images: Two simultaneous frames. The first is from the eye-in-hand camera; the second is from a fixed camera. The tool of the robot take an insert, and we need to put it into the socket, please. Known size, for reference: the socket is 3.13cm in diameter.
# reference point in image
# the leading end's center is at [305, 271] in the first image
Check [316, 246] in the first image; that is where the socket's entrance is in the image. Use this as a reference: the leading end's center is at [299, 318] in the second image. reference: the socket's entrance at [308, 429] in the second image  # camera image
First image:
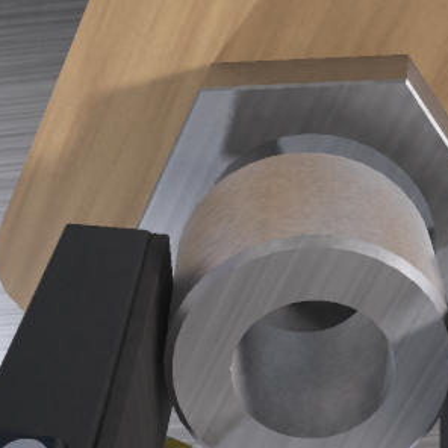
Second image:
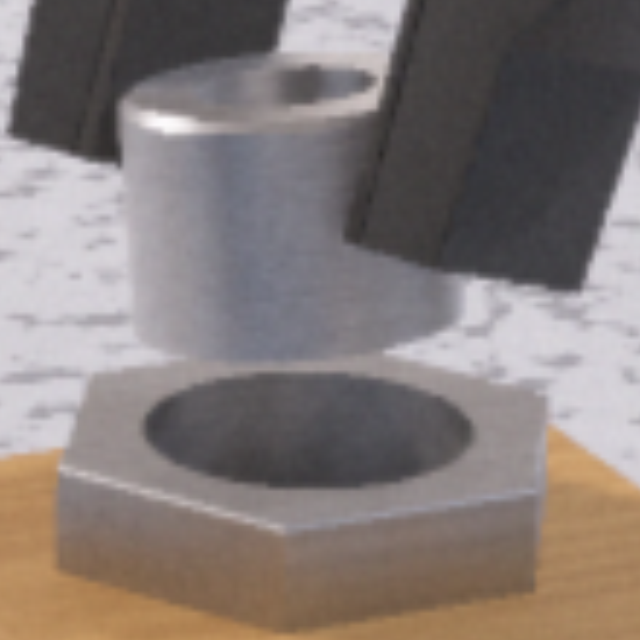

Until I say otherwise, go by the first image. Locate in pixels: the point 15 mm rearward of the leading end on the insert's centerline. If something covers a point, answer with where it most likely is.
[310, 336]

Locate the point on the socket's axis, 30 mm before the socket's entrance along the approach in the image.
[294, 369]

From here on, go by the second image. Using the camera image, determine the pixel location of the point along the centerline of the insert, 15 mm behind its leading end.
[290, 160]

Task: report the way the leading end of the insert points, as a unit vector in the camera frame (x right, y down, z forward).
[0.05, 0.99, 0.14]

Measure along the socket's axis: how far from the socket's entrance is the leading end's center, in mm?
11.7 mm

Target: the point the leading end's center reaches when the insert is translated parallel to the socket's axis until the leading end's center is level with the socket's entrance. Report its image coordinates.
[295, 436]

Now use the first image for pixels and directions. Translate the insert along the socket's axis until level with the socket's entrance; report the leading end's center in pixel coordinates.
[313, 230]

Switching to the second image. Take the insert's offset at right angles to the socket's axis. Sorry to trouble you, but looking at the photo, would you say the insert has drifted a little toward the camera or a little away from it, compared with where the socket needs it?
toward

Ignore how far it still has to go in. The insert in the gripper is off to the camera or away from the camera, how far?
To the camera, 2.1 mm.

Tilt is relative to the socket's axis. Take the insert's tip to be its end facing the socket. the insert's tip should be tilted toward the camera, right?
no

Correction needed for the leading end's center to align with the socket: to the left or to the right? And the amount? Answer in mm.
1.2 mm right

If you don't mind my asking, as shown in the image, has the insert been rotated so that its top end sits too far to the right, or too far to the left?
Its top end sits 5° too far to the left.

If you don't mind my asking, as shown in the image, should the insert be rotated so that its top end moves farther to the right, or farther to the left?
Its top end should move 5° farther to the right.

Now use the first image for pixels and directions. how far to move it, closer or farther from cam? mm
farther, 2.3 mm

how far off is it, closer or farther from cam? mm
closer, 2.3 mm
